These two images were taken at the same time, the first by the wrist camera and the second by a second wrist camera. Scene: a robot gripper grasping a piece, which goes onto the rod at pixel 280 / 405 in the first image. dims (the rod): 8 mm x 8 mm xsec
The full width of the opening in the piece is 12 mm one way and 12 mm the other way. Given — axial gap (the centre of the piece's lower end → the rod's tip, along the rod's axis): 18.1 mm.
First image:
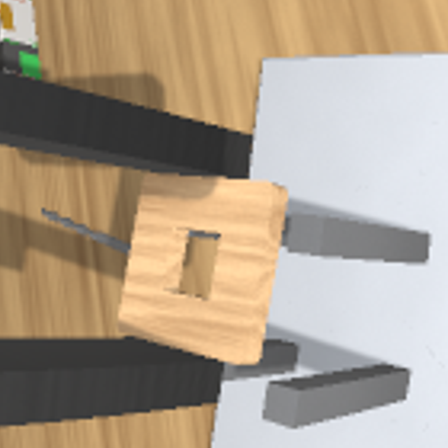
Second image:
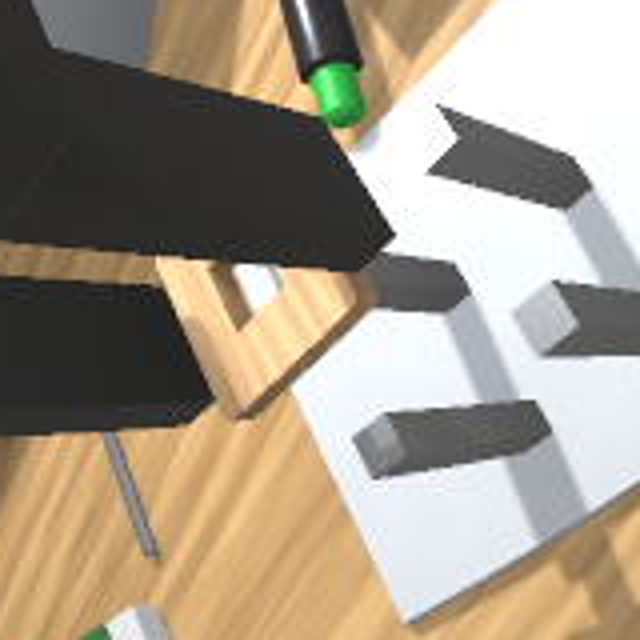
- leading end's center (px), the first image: (206,265)
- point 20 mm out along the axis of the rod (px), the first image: (217,416)
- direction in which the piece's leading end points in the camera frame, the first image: [0.68, 0.19, 0.71]
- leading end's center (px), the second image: (268,278)
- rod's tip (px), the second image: (428,137)
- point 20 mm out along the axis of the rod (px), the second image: (350,112)
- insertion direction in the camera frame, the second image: [0.72, 0.14, 0.68]
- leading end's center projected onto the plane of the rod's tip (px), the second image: (342,285)
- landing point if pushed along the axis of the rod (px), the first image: (263,268)
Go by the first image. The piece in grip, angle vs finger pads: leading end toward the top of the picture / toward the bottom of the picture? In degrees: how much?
Unclear from this view: probably between 1.0° down and 30.0° down. I'd look again from closer, or from another side.
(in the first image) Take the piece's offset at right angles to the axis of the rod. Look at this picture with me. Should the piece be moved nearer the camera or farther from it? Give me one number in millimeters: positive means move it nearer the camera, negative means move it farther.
+2 mm
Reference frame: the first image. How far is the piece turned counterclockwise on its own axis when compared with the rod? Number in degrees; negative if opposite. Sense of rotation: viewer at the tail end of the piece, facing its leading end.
0.6
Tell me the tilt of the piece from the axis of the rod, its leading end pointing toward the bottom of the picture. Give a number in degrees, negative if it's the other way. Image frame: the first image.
4.1
